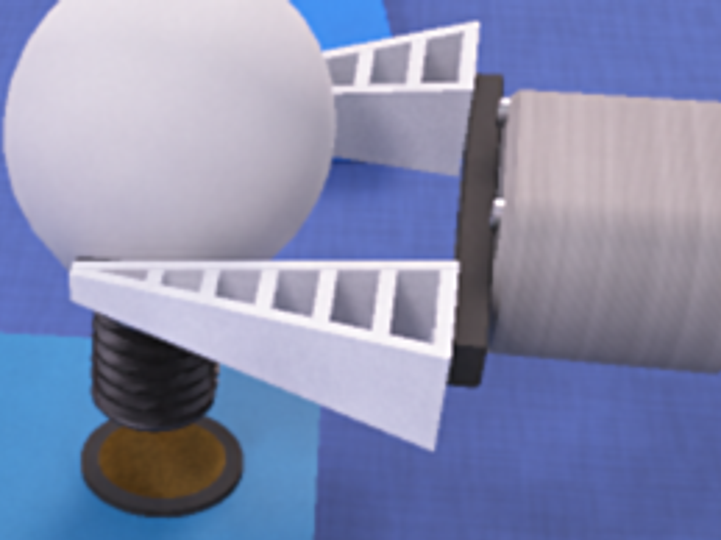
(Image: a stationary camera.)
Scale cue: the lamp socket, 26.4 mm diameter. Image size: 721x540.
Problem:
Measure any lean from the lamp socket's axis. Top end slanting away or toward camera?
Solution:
toward

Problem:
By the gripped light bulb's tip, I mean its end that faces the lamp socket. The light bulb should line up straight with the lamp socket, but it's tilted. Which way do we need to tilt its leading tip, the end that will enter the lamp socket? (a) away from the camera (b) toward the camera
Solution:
b

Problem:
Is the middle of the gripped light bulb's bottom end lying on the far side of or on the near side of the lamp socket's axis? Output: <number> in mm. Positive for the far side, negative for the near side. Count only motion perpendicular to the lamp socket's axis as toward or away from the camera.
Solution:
1.5

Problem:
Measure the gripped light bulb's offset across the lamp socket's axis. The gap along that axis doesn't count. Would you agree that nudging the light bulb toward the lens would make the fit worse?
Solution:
No

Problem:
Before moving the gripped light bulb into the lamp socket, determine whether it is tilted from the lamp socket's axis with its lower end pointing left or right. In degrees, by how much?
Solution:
1 degree left

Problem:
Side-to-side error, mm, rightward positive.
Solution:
-2.1 mm

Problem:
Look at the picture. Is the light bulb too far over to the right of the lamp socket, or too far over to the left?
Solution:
left
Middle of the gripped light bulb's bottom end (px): (153, 393)
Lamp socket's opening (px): (161, 457)
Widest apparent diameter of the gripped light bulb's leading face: 116 px
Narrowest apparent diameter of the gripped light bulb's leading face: 75 px
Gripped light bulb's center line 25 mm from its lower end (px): (159, 292)
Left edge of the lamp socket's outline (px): (98, 456)
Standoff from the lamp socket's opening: 15.1 mm
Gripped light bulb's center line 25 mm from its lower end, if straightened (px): (156, 289)
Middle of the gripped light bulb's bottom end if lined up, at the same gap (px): (163, 398)
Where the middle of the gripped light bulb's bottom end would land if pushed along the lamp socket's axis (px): (151, 452)
